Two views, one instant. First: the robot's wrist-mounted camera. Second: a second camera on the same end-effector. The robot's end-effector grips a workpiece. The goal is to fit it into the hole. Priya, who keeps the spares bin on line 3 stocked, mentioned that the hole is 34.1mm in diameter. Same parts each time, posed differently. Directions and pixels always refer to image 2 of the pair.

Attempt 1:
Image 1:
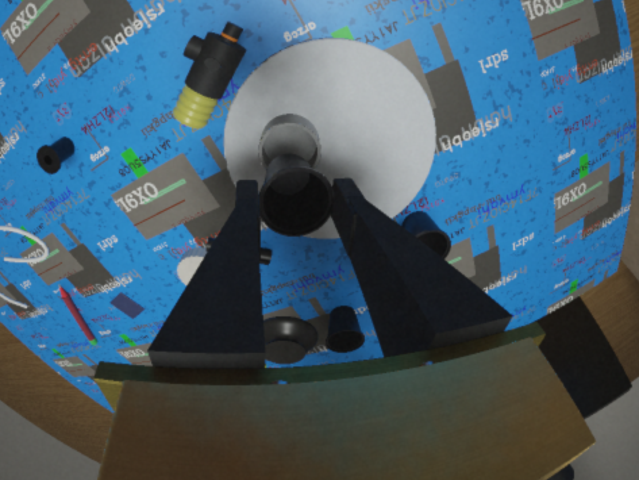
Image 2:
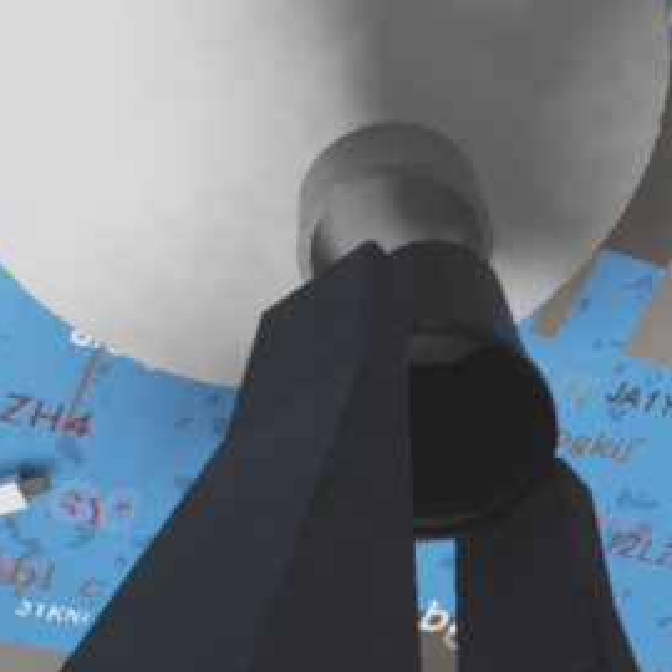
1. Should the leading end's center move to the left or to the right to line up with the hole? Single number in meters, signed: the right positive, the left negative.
-0.0044
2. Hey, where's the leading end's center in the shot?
(431, 304)
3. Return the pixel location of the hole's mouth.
(397, 251)

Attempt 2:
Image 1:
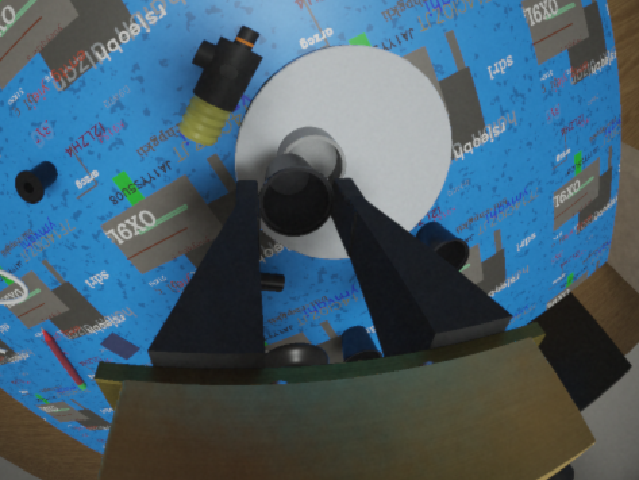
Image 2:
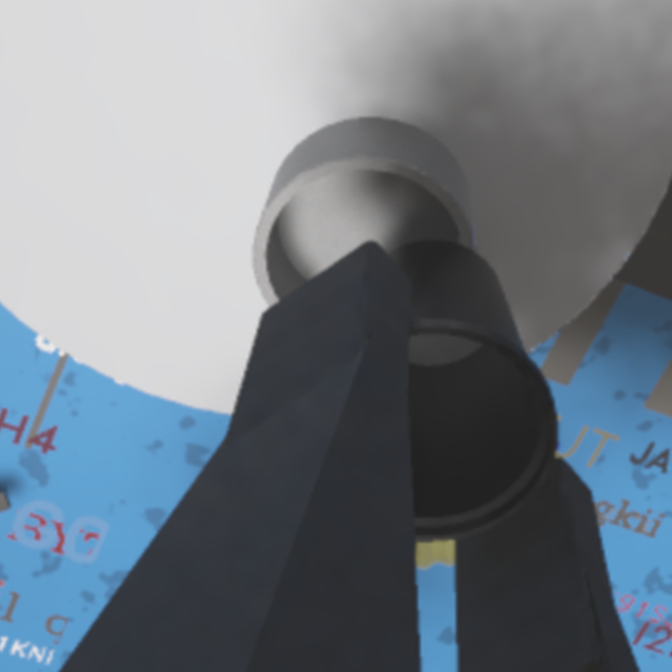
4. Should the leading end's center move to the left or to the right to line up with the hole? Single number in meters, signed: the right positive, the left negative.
-0.0120
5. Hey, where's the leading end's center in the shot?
(431, 304)
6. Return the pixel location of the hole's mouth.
(365, 259)

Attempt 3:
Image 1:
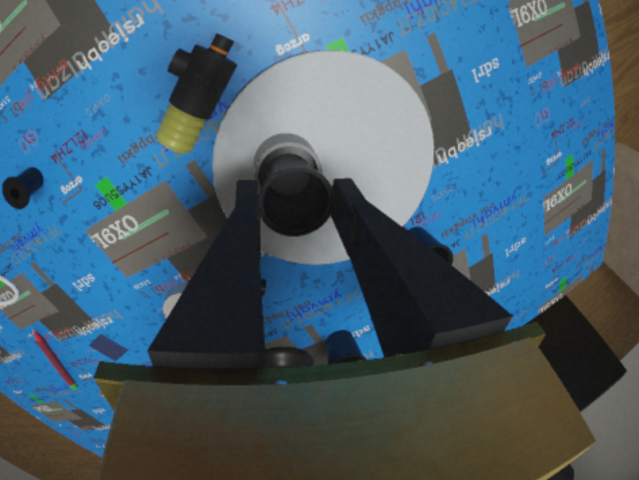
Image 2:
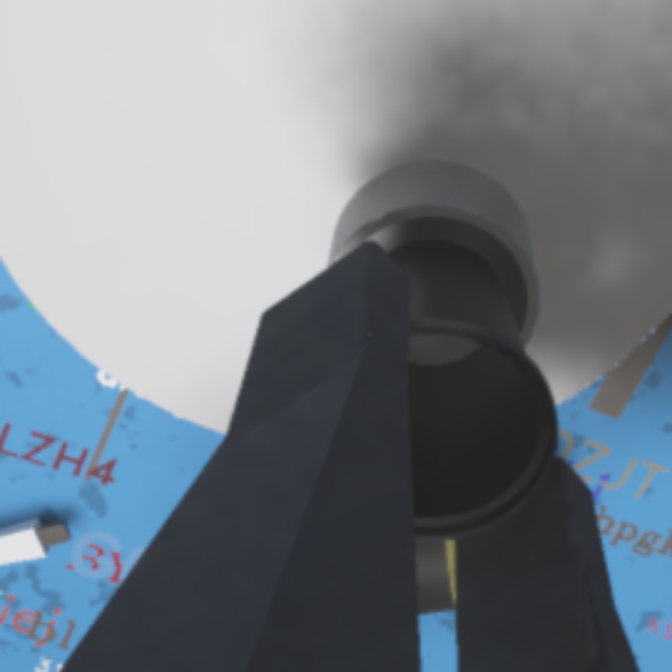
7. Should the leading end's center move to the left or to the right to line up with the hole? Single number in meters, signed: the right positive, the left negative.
0.0000
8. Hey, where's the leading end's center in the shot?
(431, 304)
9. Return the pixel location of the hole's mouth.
(431, 303)

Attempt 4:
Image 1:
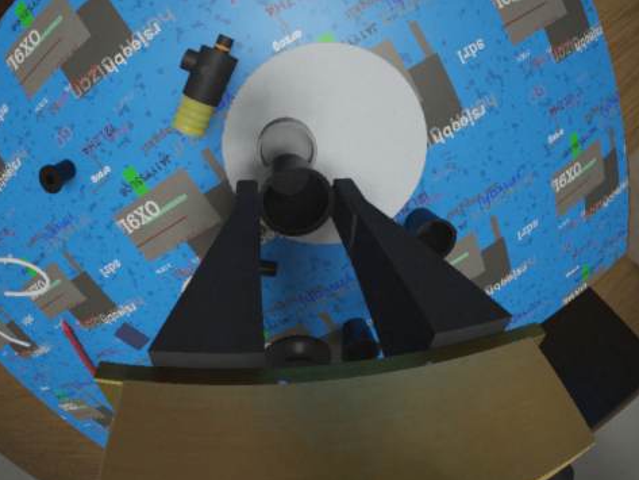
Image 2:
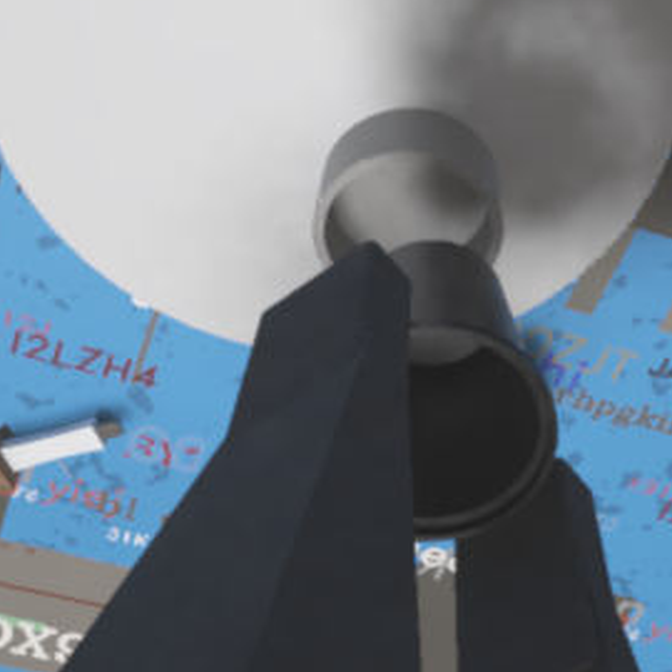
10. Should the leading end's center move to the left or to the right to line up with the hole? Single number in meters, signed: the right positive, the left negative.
-0.0049
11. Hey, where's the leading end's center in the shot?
(431, 304)
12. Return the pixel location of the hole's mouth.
(408, 234)

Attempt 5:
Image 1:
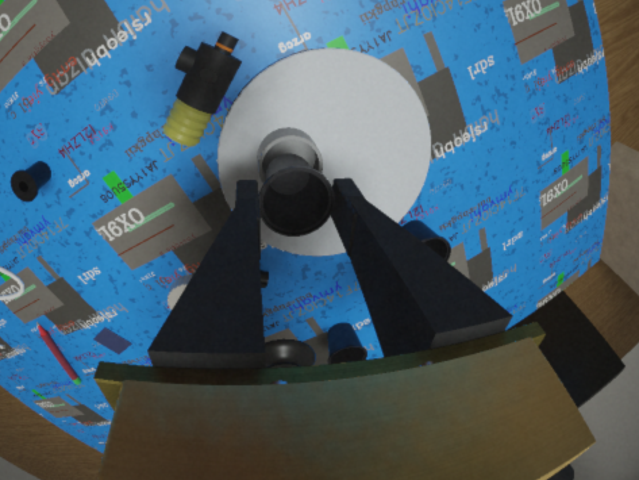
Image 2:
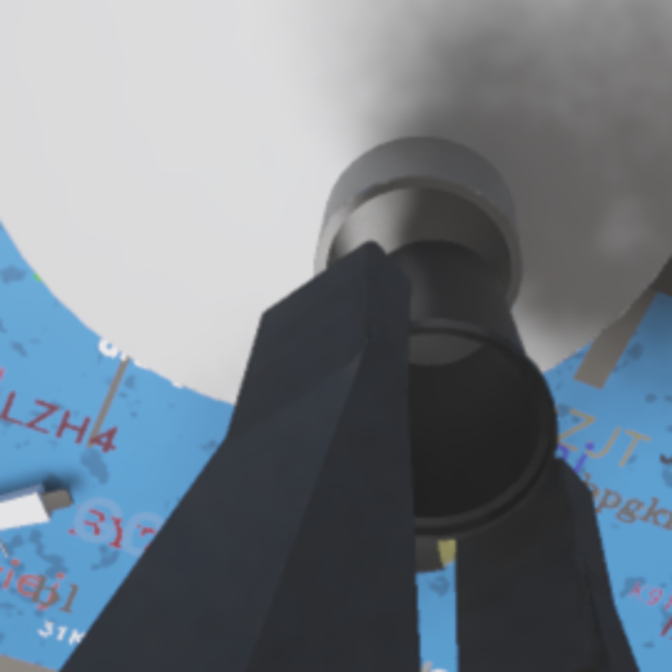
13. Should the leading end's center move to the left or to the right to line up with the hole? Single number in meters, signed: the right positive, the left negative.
-0.0024
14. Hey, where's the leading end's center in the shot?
(431, 304)
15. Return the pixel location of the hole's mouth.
(419, 271)
